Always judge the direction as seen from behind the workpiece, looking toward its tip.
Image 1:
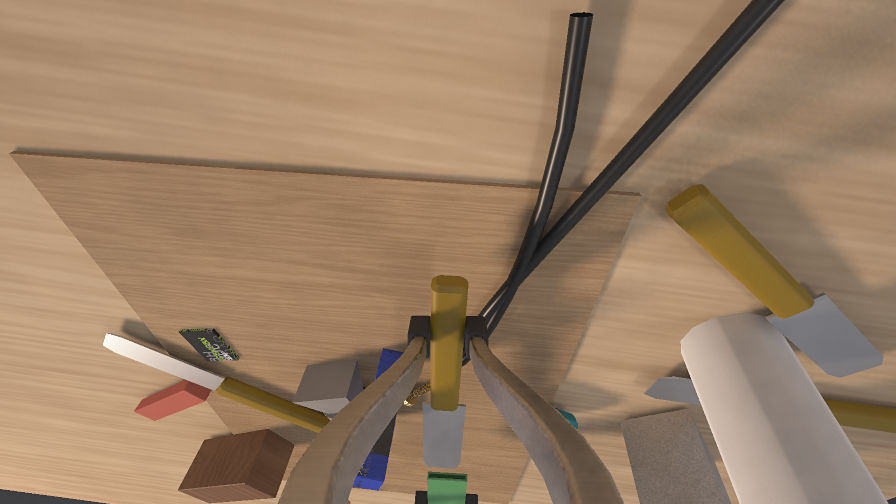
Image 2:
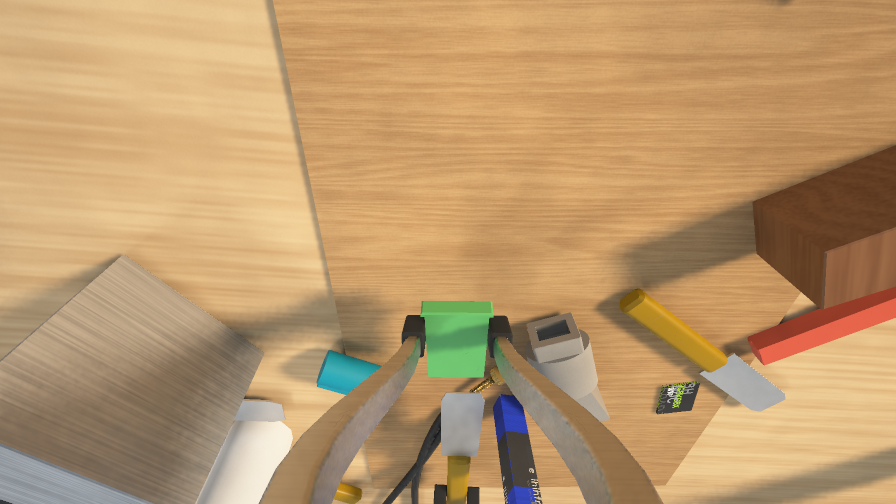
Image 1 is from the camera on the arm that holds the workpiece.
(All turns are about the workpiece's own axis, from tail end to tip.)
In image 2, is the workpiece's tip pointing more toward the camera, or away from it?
toward
